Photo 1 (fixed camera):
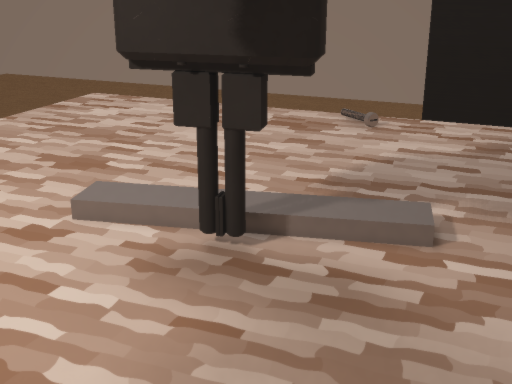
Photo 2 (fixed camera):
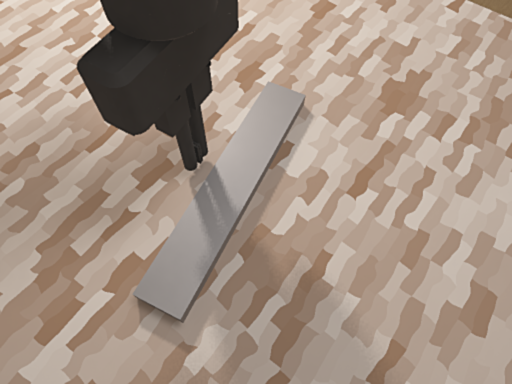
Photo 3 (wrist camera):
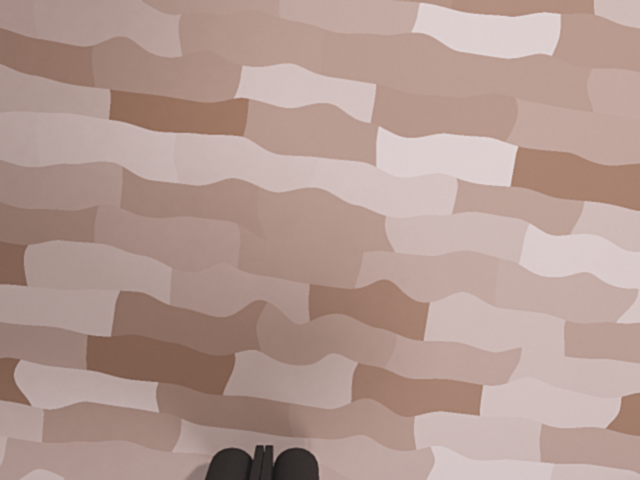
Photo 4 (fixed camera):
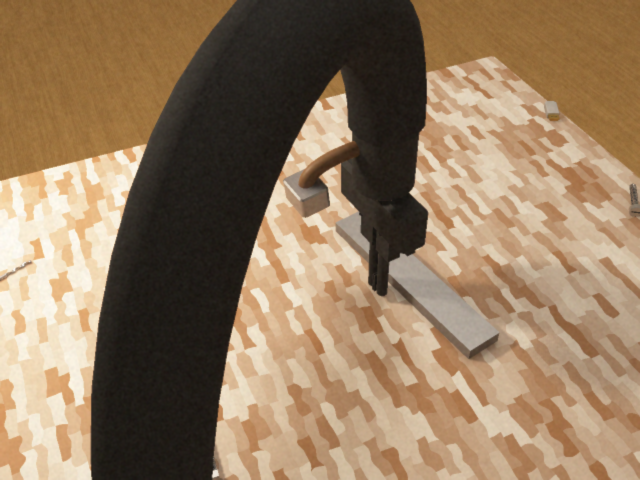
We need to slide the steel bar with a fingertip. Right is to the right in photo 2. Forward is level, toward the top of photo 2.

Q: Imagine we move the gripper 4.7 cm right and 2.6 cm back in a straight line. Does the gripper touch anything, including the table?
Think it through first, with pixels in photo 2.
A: Path of the gripper's tip: (196, 159) to (250, 185)
Height above the table: 0.7 cm to 0.7 cm
After 1.3 cm, a finger hits the steel bar at (219, 157).
Answer: Yes
